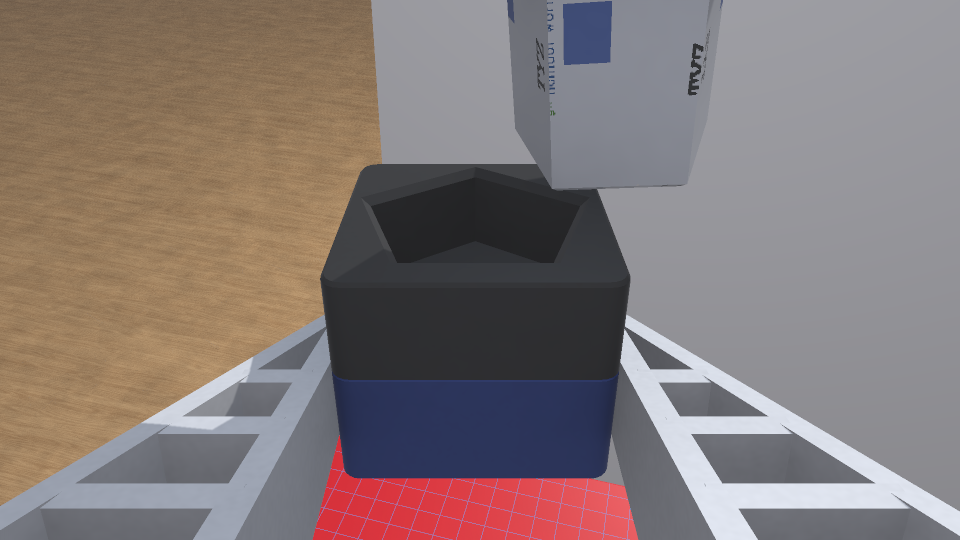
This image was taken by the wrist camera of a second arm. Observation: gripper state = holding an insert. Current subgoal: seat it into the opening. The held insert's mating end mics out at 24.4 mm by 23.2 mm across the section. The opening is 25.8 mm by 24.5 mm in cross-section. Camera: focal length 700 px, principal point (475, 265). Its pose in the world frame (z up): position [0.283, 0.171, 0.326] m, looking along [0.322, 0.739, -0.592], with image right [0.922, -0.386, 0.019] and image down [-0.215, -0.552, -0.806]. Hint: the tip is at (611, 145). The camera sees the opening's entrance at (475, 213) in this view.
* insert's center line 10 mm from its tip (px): (614, 70)
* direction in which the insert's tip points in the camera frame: [0.09, 0.76, 0.64]
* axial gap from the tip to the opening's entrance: 5 mm
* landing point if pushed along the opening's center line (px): (608, 182)
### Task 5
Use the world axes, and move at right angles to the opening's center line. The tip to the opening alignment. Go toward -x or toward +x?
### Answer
-x
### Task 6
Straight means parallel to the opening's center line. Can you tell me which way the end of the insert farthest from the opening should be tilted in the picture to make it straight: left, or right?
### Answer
Right
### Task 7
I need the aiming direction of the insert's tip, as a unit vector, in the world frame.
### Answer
[0.13, 0.01, -0.99]
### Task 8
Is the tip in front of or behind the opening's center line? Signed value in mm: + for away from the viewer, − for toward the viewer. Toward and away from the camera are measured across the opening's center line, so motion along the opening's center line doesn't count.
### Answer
+11
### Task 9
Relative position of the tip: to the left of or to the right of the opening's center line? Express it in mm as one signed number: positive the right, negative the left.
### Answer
+16
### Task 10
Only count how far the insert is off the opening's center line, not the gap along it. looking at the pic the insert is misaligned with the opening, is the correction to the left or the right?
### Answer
to the left
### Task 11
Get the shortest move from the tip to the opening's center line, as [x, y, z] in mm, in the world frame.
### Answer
[-19.4, -2.0, 0.8]
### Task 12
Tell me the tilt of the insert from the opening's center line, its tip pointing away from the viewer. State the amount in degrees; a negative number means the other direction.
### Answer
+11
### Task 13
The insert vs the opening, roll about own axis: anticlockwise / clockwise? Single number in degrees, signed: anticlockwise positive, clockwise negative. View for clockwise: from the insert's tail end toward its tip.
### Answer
-5
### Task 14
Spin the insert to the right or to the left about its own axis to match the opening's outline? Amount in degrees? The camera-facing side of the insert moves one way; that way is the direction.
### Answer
5° right
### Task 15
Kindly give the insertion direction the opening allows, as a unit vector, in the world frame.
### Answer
[-0.03, -0.12, -0.99]
